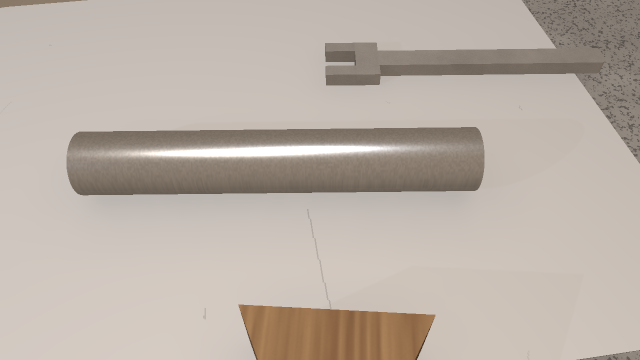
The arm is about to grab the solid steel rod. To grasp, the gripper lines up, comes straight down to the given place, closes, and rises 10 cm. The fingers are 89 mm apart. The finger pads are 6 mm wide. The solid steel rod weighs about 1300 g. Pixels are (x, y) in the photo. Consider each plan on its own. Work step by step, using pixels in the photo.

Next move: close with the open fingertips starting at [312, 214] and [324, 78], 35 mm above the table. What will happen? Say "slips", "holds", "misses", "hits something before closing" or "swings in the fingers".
Way in: clear.
Between the pads: nothing. They close 2 mm short of it.
Answer: misses

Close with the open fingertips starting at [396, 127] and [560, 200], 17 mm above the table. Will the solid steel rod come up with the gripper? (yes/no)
Way in: clear.
The fingers overlap it by 16 mm from their tips.
They meet a corner or a slope.
That's too steep for friction to hold.
Answer: no
